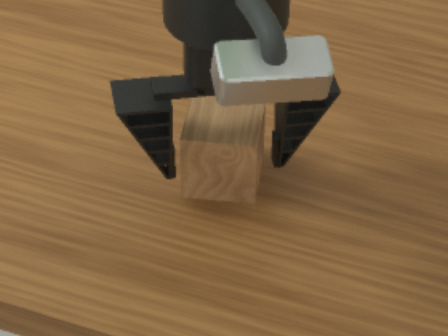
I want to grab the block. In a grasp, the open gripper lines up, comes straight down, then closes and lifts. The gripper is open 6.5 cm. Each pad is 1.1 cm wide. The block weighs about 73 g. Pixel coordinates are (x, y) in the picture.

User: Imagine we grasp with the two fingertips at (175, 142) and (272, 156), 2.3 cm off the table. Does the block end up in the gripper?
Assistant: Yes.
